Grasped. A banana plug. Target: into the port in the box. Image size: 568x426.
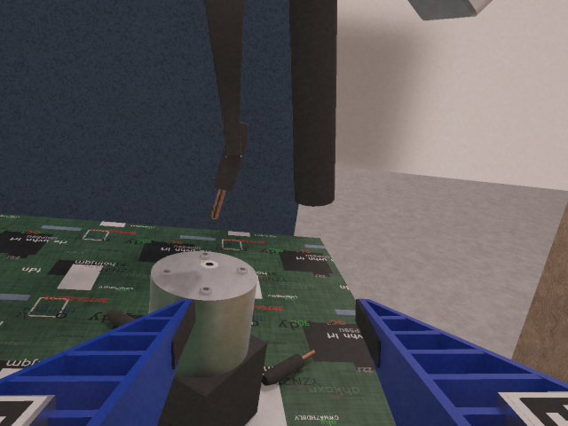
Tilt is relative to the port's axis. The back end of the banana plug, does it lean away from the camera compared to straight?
Yes
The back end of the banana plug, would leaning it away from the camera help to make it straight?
No
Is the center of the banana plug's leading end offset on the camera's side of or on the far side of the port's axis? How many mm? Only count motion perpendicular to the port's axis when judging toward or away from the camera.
0.1 mm to the camera's side
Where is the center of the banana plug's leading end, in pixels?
[213, 218]
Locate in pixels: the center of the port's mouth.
[209, 264]
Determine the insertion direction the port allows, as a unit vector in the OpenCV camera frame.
[-0.14, 0.94, 0.31]
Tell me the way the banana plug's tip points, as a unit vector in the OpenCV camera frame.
[-0.31, 0.92, 0.24]
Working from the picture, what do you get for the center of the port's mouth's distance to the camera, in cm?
25.5 cm
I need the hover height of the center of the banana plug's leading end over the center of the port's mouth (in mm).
27.7
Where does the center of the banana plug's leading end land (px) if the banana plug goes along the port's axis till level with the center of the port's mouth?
[209, 264]
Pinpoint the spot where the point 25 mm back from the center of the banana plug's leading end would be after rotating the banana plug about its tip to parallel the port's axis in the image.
[218, 173]
